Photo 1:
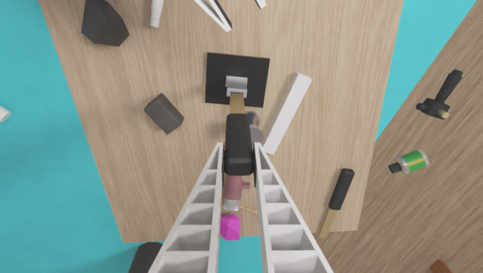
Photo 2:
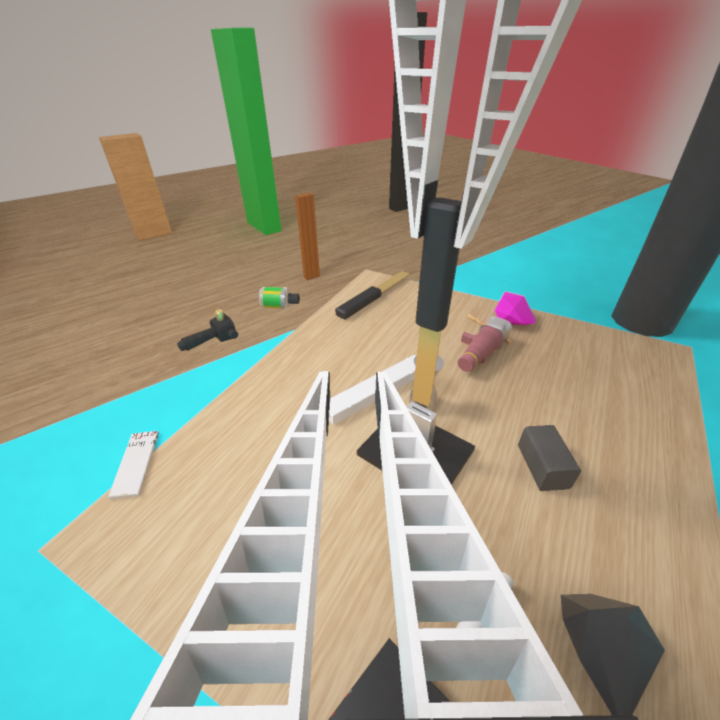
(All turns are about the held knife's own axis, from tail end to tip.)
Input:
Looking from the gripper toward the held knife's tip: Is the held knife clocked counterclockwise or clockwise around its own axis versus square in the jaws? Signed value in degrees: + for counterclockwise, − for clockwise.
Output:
0.0
